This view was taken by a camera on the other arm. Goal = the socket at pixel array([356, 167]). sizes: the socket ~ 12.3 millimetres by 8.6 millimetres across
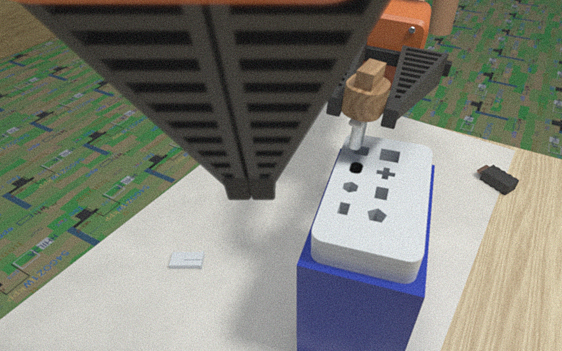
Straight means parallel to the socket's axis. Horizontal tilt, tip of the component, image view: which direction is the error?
Left

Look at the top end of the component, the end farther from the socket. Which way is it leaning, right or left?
Right

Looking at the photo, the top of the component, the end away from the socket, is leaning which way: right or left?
right

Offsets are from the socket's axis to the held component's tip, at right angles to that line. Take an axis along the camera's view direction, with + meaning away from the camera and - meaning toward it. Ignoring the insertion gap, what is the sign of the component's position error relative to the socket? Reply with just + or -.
+

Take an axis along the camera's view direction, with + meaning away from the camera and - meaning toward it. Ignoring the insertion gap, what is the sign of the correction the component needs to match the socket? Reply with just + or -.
-

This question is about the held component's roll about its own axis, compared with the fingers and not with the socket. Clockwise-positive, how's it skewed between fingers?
+11°

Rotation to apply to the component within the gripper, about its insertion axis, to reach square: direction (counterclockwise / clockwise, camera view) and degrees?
counterclockwise, 11°

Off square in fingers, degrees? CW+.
+11°

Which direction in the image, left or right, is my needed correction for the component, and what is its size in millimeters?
Right, 2.3 mm

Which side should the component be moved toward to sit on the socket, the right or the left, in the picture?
right

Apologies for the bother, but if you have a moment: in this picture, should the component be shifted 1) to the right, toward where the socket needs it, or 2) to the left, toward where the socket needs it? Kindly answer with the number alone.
1

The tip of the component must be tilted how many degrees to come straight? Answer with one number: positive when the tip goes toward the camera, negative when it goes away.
-3°

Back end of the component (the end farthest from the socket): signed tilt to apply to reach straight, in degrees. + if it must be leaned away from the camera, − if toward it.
-3°

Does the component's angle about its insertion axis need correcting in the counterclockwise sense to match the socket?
Yes.

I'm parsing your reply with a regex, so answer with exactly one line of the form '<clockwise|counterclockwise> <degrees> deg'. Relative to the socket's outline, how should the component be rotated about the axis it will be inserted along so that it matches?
counterclockwise 11 deg
